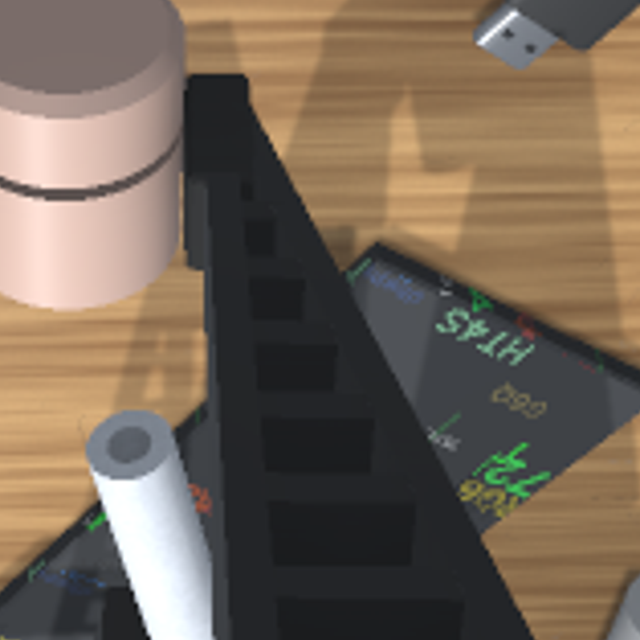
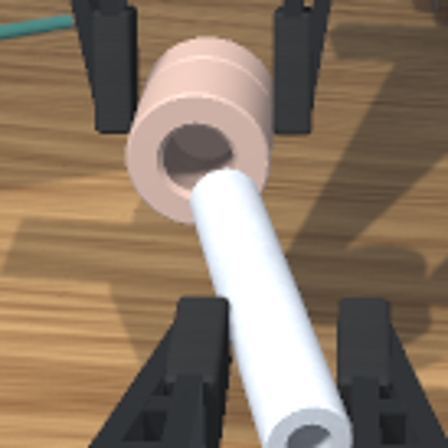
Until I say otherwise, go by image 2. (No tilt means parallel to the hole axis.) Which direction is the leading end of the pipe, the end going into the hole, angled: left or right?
left
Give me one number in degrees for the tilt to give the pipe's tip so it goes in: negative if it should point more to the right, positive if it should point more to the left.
-12°
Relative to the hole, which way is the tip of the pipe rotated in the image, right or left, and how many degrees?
Left, 12 degrees
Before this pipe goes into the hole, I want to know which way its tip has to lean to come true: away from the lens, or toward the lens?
Toward the lens
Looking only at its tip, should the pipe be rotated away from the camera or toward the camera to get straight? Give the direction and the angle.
Toward the camera, 3°
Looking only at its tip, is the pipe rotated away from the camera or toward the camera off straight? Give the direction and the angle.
Away from the camera, 3°
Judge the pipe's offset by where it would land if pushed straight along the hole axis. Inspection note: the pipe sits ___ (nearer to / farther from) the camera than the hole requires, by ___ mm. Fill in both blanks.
Nearer to, 6.3 mm
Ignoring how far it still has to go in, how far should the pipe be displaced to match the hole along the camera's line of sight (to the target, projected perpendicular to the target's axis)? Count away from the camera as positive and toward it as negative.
+6.3 mm
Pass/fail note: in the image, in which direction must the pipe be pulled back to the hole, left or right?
Left
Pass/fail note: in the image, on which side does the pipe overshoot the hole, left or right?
Right
